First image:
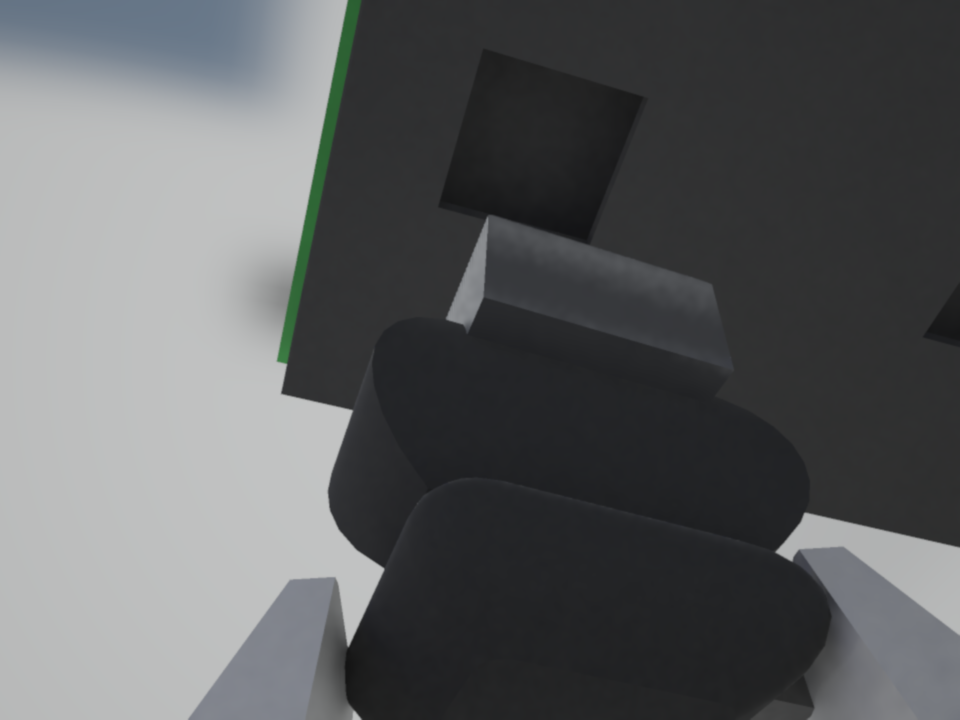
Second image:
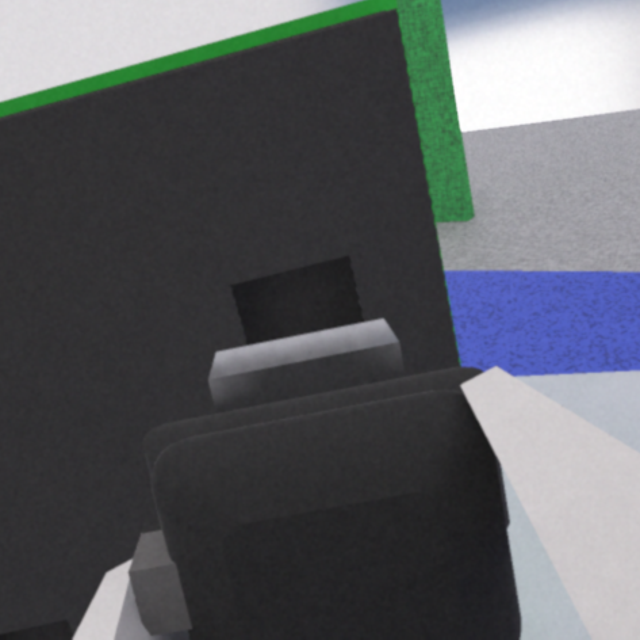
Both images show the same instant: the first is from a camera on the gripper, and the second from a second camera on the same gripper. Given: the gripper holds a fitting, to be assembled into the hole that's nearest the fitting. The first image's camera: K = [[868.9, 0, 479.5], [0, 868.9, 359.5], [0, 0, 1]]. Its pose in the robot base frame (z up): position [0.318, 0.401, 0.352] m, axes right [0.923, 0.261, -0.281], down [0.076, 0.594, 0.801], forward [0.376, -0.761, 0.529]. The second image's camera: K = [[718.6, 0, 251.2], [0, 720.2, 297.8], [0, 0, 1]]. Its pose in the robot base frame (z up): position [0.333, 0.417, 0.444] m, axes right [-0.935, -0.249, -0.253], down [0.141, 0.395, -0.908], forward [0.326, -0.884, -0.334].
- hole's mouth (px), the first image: (539, 154)
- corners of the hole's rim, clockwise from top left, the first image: (483, 48), (648, 98), (588, 247), (437, 207)
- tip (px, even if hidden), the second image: (315, 412)

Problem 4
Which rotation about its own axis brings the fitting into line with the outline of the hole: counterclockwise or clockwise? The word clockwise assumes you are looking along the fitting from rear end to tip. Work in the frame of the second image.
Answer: counterclockwise

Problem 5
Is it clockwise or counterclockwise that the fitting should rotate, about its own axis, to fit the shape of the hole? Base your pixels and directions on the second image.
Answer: counterclockwise

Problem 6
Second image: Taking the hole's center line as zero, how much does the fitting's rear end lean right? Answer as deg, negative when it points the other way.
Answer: -0.4
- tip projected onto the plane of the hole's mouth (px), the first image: (534, 181)
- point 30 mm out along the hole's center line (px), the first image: (556, 250)
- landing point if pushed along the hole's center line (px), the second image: (295, 308)
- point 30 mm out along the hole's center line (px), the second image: (318, 399)

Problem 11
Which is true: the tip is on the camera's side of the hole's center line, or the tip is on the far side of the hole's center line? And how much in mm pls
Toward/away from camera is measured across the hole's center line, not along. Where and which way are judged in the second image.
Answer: camera's side, 4 mm

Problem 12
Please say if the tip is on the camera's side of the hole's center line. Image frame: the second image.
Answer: yes

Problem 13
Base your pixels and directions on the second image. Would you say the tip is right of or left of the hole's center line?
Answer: left

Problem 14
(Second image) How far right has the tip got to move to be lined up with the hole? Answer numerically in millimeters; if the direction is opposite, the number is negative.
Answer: +1
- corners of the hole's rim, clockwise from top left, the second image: (229, 285), (349, 255), (374, 364), (260, 391)
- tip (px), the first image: (557, 329)
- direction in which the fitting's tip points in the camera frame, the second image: [0.03, -0.19, 0.98]

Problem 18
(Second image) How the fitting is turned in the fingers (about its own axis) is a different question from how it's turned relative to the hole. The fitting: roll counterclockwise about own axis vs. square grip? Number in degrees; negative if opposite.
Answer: -20.4

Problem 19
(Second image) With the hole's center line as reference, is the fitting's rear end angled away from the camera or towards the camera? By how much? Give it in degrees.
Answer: towards, 9.1°

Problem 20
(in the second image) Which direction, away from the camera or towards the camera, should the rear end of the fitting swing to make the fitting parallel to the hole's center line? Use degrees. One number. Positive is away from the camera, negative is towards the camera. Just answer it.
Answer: +9.1
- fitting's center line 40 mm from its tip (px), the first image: (571, 700)
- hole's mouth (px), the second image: (303, 325)
